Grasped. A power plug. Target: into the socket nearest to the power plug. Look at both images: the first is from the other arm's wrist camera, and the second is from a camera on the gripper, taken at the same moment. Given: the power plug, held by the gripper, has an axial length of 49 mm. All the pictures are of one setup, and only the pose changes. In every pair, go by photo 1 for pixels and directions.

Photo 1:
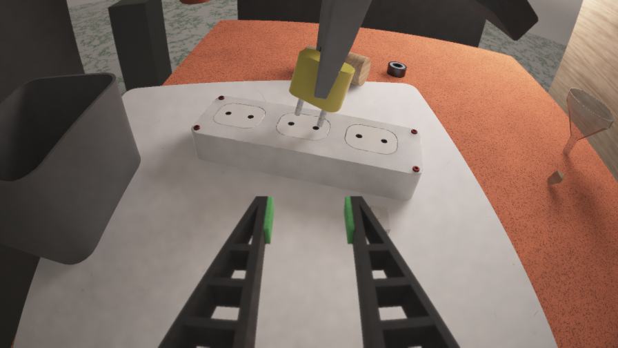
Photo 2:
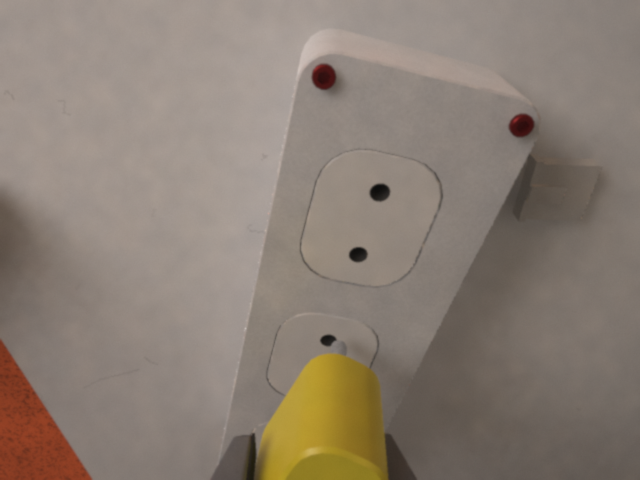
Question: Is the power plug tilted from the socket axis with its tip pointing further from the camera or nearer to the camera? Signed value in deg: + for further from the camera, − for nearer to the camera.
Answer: -3.5

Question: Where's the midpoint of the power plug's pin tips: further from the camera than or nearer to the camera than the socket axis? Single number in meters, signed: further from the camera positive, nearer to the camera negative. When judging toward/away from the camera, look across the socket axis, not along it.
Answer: -0.0006
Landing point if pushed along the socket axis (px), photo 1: (307, 126)

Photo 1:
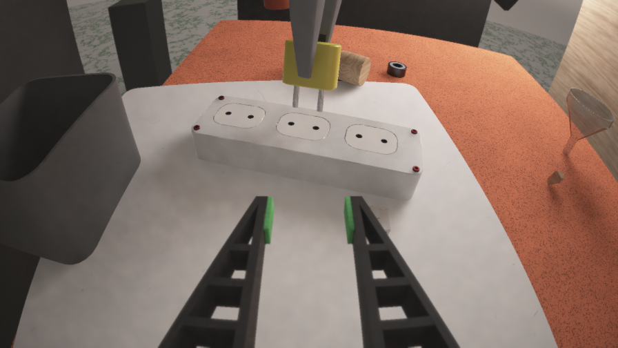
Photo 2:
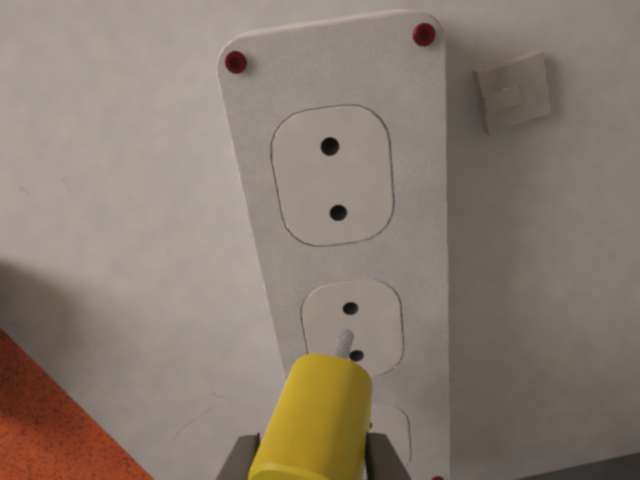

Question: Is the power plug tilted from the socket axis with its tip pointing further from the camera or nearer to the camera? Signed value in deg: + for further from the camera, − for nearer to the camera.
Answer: -16.3

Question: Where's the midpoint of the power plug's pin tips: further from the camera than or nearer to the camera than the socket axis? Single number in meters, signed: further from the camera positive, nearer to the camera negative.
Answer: 0.0028
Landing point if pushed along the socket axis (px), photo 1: (306, 123)

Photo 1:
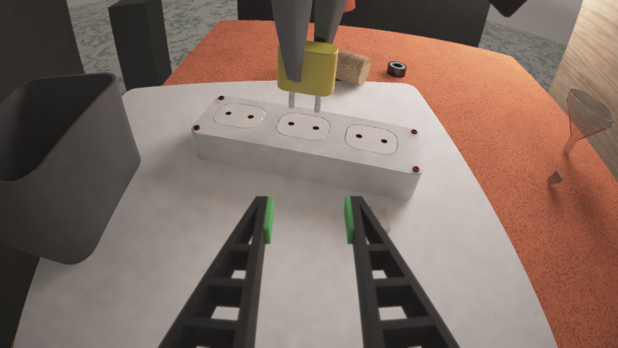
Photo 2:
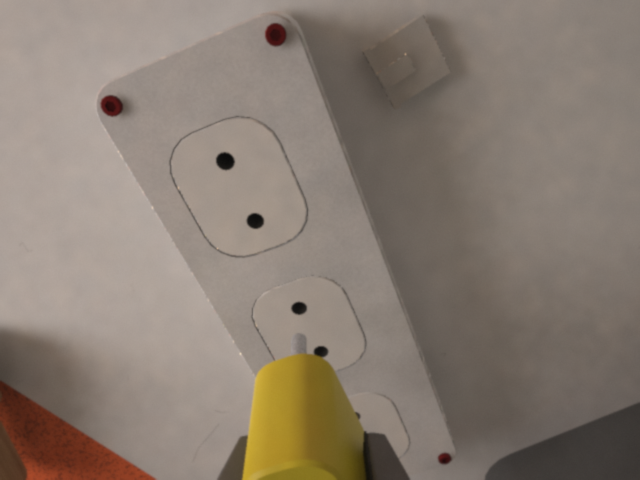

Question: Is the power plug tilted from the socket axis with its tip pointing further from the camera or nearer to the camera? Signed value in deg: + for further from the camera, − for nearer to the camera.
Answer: 0.0

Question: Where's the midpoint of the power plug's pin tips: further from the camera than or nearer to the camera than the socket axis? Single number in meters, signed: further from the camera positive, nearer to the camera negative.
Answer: 0.0000
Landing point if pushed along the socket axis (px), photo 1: (303, 125)

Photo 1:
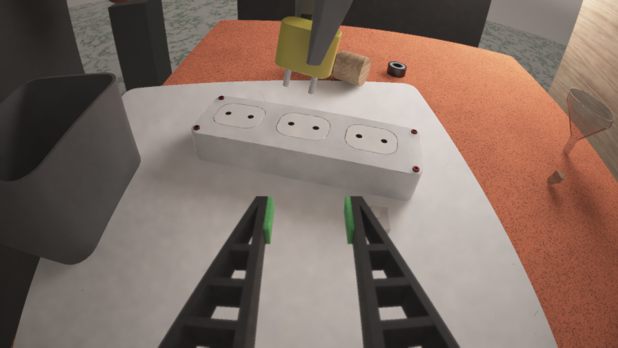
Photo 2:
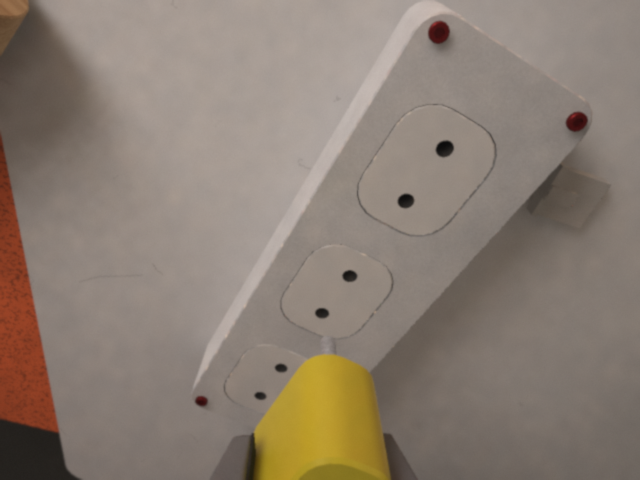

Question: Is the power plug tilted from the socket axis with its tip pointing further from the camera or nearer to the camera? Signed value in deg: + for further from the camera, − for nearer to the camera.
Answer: 1.9

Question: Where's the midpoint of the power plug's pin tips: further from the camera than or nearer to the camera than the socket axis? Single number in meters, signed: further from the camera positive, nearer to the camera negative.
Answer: 0.0052
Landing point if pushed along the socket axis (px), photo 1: (296, 121)

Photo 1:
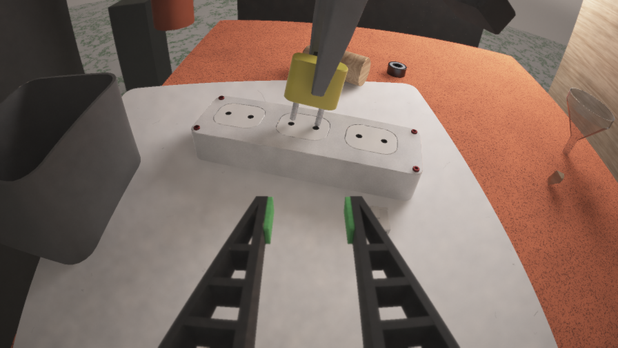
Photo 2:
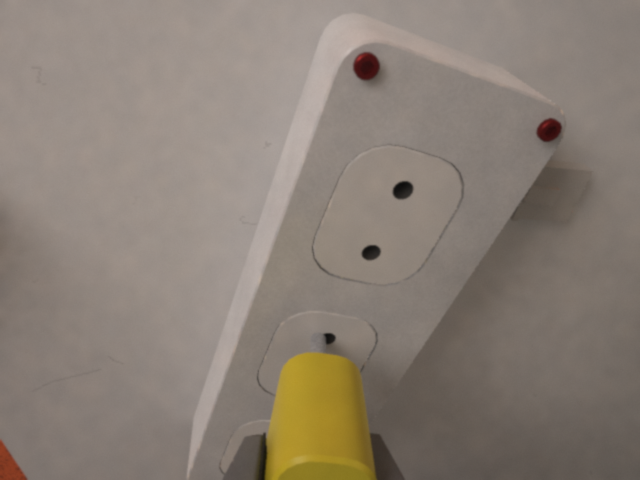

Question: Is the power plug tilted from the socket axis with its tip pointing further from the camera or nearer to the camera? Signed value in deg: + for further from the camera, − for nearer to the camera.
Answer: -6.5

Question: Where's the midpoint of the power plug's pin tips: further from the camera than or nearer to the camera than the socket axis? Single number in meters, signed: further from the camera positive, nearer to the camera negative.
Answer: 0.0018
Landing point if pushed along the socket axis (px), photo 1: (304, 124)

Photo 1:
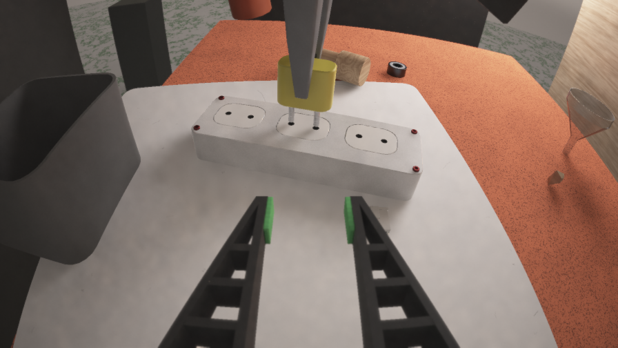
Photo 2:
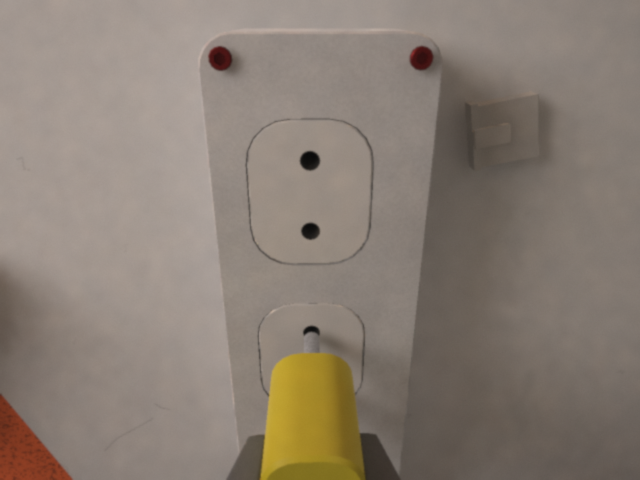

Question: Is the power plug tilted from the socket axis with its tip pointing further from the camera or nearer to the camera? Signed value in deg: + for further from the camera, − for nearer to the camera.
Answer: 0.0

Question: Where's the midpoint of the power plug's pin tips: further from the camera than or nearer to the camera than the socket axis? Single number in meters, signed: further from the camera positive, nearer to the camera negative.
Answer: 0.0000
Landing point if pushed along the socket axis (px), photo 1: (303, 125)
